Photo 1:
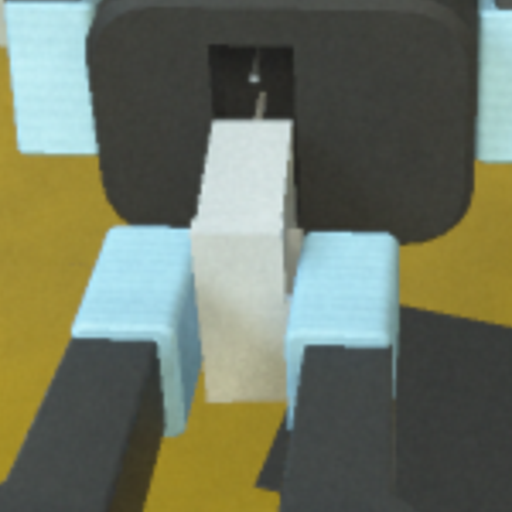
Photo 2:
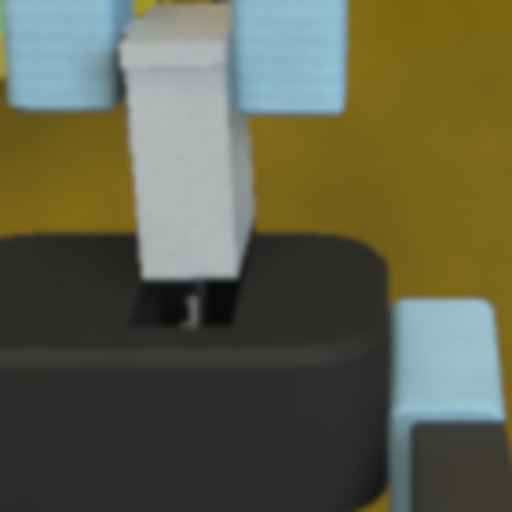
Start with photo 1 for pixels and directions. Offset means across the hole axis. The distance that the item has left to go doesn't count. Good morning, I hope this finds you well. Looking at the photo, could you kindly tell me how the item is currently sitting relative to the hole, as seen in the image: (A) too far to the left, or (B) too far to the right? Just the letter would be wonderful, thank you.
B
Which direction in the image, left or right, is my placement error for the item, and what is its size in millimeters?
Right, 2 mm
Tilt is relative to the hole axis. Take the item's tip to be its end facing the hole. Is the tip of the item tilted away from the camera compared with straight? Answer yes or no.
no
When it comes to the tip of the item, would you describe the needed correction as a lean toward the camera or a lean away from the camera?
Away
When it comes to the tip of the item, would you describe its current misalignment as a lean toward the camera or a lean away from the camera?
Toward
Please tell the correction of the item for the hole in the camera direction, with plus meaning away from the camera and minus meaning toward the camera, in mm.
-8 mm
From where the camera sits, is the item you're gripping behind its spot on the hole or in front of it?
Behind
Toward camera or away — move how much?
8 mm toward the camera.
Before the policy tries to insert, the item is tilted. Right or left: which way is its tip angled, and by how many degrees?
Left, 2 degrees
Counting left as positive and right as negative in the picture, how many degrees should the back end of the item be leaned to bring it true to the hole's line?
2°
